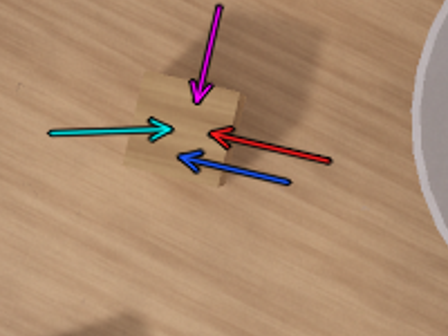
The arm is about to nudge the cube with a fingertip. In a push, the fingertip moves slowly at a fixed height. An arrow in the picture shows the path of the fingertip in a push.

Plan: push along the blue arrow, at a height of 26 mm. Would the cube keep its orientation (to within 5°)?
No
